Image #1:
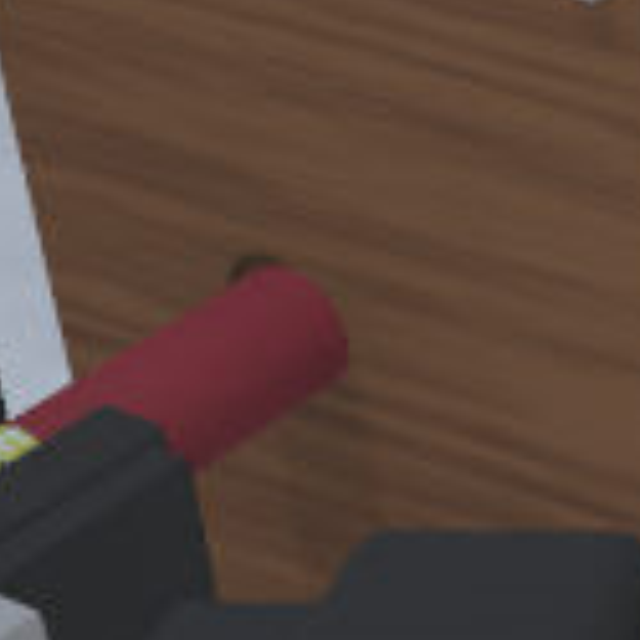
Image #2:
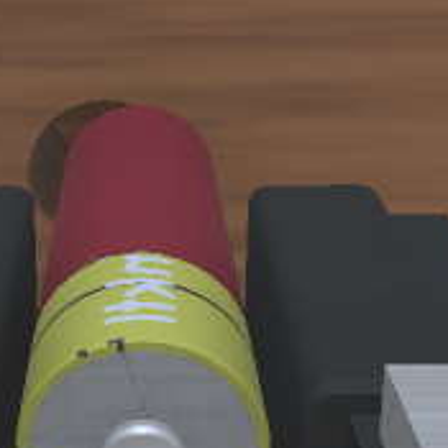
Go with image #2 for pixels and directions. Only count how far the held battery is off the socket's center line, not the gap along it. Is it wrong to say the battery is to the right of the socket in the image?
No
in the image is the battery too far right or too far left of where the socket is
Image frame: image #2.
too far right
